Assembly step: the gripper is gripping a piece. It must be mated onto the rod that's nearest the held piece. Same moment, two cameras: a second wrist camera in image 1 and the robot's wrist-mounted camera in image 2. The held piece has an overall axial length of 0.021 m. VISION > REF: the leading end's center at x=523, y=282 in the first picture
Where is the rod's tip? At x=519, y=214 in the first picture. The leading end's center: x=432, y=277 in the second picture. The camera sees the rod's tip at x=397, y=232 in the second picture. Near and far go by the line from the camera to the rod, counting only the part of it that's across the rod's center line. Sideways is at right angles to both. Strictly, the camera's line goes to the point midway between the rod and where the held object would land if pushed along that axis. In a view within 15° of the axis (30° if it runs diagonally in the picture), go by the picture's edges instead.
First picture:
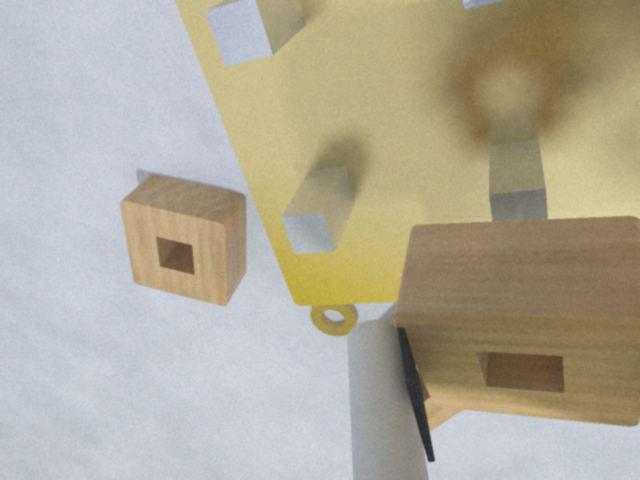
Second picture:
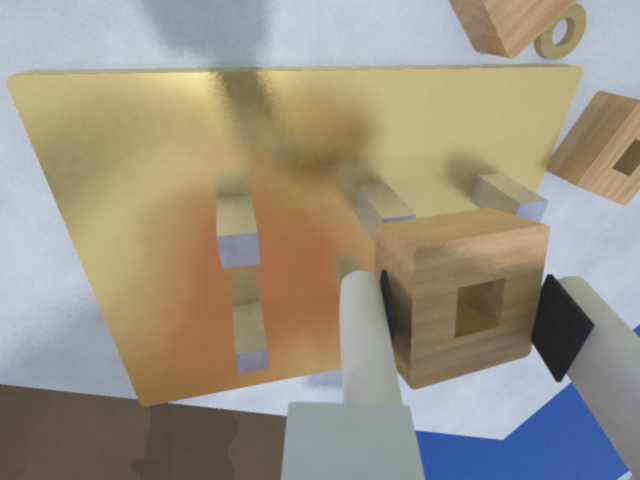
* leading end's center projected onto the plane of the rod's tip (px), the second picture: x=397, y=232
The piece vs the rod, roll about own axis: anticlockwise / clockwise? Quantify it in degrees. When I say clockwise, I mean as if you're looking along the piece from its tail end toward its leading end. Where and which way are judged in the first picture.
0°
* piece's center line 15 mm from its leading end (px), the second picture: x=464, y=298
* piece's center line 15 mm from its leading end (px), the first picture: x=522, y=343
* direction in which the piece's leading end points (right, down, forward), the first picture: [0.25, -0.77, 0.59]
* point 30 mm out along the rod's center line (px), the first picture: x=524, y=288
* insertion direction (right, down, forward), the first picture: [0.26, -0.57, 0.78]
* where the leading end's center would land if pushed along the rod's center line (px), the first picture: x=519, y=214
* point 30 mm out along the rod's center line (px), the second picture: x=435, y=281
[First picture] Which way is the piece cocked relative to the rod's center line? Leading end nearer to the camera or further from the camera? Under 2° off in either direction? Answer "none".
nearer
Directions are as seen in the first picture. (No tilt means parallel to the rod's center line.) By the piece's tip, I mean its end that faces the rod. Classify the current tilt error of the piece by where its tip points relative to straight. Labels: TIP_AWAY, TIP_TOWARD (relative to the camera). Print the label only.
TIP_TOWARD
